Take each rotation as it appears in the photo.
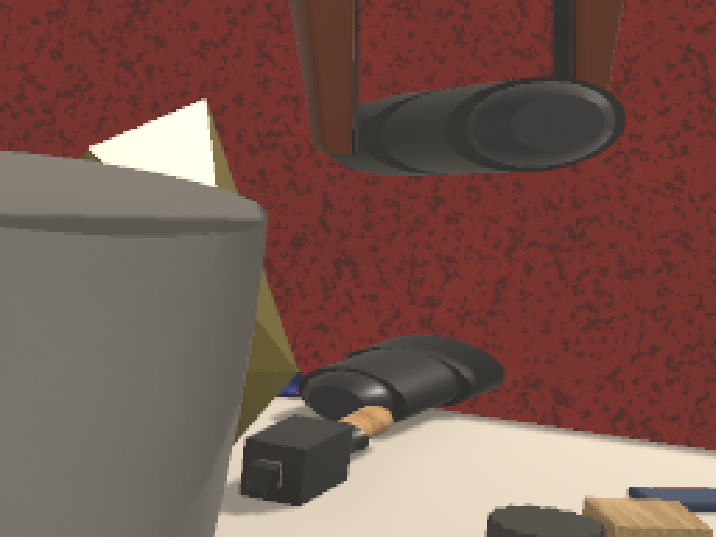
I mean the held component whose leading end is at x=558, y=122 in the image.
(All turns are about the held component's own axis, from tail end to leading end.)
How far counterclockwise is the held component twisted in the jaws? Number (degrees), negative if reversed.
+5

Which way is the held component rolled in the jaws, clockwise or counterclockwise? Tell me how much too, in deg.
Counterclockwise, 5 degrees
